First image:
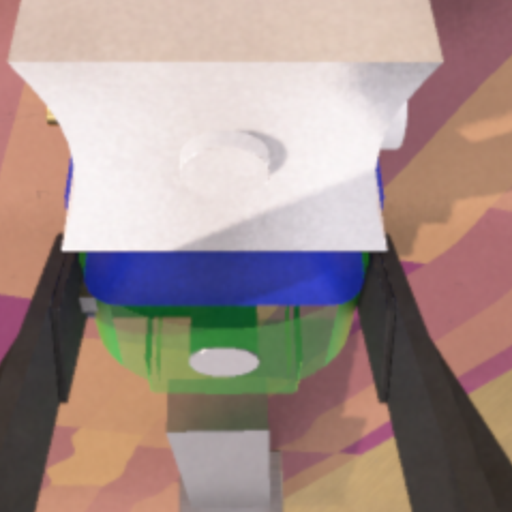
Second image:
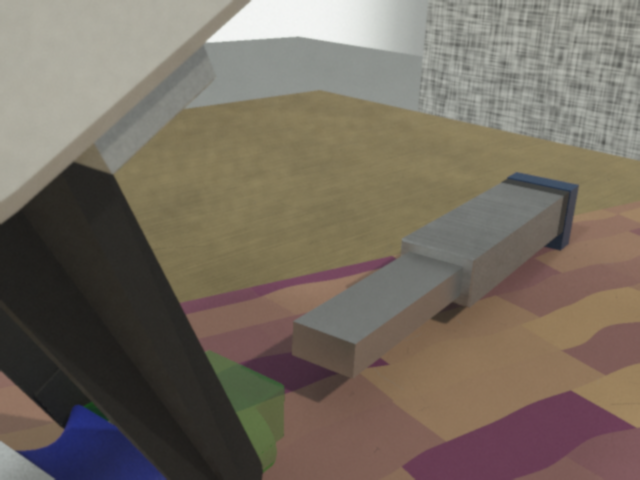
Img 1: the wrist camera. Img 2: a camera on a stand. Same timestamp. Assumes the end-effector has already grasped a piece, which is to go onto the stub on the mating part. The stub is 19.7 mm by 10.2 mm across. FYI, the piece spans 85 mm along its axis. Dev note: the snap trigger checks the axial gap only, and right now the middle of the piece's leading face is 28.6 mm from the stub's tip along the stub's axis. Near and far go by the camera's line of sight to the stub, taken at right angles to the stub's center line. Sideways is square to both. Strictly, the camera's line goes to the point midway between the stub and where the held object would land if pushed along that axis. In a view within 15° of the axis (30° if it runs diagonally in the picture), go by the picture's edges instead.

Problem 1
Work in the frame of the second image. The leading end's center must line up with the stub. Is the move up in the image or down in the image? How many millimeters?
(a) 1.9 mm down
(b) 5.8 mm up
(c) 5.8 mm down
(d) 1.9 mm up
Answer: a
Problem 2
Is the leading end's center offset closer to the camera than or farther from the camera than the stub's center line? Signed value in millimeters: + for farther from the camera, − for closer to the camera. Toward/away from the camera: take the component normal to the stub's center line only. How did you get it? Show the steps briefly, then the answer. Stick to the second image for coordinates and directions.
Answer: The second image: leading end at (245, 392), stub at (322, 349)
The first image: leading end at (223, 350), stub at (217, 404)
Let g be the gap along the axis, d the offset away from the second image's camera, and s the offset downward in the second image
s ≈ -1.9 mm
In the second image it looks 20.7 mm out along the axis: 0.68 g + 0.73 d = 20.7
In the first image it looks 2.6 mm across the axis (right is positive): 0.81 d - 0.59 s = 2.6
Solving: g = 28.5 mm, d = 1.8 mm
Answer: +1.8
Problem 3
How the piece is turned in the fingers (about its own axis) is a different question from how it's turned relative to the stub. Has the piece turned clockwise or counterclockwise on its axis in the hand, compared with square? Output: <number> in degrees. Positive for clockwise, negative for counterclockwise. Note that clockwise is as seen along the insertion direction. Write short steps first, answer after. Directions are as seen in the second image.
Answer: Across its leading end, its midline runs from (208, 374) to (284, 411)
Square in the fingers, that would run from (208, 374) to (284, 411)
So it's rolled about 0°
Answer: 0
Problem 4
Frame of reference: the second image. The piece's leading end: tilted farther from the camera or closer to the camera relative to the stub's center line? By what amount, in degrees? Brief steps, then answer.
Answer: If it were straight, the piece would be seen about 49° from end-on
It's seen about 53° from end-on
Its rear end leans 53 - 49 = 4° farther from the camera, so its leading end points closer to the camera
Answer: 4° closer
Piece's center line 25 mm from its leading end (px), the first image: (223, 280)
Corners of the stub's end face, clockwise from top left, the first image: (168, 379), (266, 377), (268, 430), (166, 432)
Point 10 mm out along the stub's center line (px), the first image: (214, 387)
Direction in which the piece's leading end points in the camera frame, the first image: [0.00, 0.65, 0.76]
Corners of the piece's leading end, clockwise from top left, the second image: (207, 348), (285, 384), (284, 438), (209, 399)
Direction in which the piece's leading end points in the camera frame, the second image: [0.60, -0.30, 0.74]
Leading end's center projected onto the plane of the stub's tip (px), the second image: (314, 346)
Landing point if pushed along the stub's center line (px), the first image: (230, 404)
